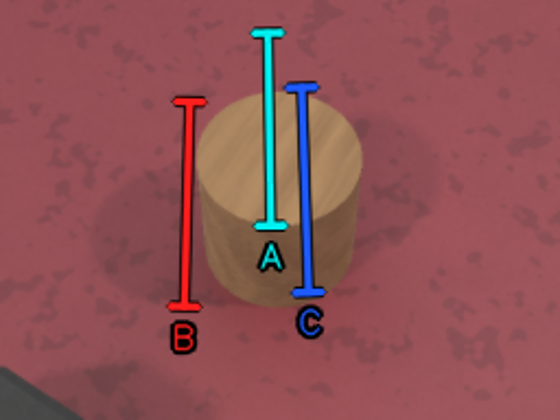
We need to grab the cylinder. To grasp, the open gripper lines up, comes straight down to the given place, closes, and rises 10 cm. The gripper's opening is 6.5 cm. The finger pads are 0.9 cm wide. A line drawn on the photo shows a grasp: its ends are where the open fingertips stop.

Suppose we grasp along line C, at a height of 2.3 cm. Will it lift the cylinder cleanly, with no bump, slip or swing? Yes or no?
Yes
